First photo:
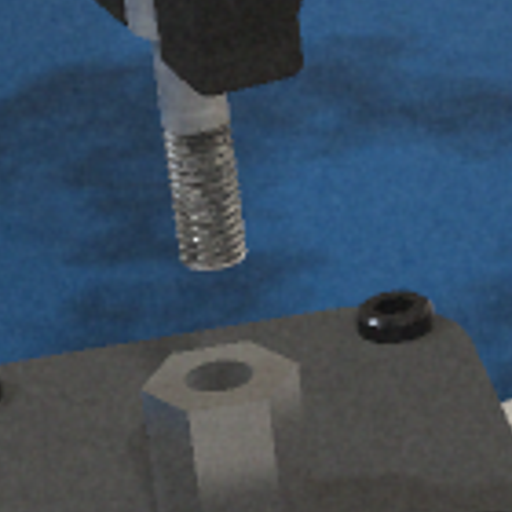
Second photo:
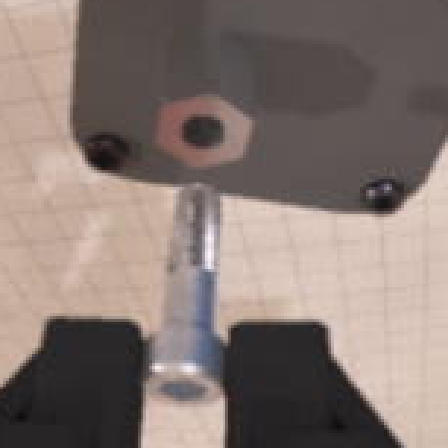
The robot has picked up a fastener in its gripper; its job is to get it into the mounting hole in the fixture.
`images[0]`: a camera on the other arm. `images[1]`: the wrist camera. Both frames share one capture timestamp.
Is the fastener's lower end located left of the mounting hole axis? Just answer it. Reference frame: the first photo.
No
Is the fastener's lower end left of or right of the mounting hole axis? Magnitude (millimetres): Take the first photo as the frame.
1 mm right
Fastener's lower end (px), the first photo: (214, 257)
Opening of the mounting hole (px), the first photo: (218, 376)
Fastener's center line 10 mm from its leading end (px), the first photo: (197, 130)
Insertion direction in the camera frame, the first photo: [0.12, 0.85, 0.51]
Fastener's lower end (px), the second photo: (198, 198)
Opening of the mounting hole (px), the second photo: (203, 132)
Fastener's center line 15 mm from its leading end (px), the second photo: (188, 318)
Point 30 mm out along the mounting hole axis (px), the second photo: (183, 365)
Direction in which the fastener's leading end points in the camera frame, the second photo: [0.00, -0.68, 0.73]
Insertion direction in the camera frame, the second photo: [0.00, -0.68, 0.73]
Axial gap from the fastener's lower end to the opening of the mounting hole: 9 mm
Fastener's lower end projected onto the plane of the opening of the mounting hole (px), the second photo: (203, 137)
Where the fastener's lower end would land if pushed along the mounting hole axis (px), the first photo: (229, 373)
